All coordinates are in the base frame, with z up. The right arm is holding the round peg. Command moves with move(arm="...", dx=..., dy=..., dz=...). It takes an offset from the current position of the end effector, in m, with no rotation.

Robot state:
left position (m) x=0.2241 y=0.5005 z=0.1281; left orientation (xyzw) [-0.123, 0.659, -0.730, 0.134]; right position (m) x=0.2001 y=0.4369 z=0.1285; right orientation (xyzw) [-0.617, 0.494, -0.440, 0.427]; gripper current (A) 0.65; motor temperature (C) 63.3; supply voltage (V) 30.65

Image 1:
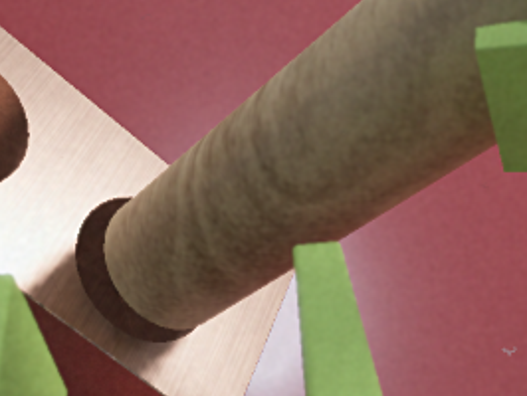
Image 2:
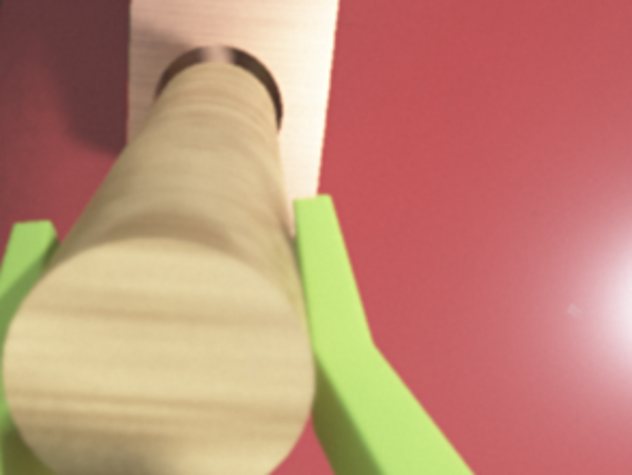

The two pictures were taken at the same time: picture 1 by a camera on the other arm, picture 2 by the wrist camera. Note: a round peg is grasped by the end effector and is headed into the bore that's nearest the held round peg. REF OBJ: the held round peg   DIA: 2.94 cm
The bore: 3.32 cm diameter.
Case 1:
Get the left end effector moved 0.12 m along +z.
move(arm="left", dx=0.0000, dy=0.0000, dz=0.1200)
